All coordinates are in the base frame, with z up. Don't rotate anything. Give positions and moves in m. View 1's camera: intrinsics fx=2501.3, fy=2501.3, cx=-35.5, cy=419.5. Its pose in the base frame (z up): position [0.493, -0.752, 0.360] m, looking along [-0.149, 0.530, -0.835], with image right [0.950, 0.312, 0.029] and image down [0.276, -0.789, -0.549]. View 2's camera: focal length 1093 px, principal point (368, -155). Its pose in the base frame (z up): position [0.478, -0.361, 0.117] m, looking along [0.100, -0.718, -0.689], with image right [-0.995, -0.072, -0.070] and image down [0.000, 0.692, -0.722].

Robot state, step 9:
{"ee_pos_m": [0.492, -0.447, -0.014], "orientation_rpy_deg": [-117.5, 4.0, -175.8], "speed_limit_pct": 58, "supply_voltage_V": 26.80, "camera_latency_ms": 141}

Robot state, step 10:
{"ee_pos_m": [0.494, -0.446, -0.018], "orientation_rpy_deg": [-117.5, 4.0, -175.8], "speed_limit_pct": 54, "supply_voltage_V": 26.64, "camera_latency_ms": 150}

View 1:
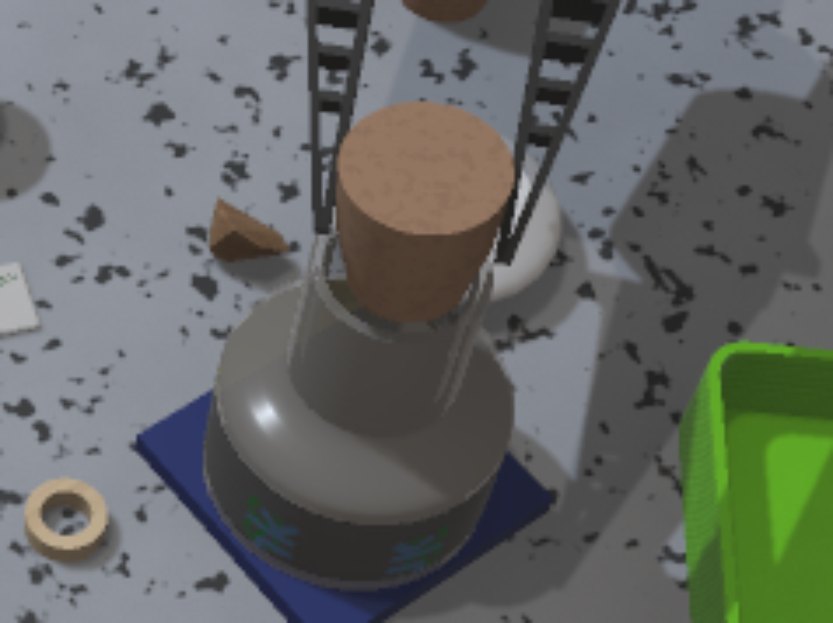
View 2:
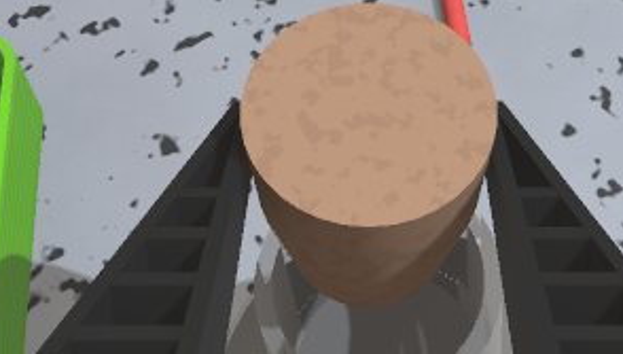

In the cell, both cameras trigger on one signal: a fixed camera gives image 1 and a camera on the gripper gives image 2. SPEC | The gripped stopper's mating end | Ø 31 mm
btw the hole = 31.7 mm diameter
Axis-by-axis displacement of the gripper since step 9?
[0.002, 0.001, -0.004]
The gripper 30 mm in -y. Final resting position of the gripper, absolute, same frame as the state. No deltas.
[0.494, -0.476, -0.018]
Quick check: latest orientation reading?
[-117.5, 4.0, -175.8]
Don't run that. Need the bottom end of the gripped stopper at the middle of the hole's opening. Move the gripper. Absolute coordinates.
[0.493, -0.441, -0.023]
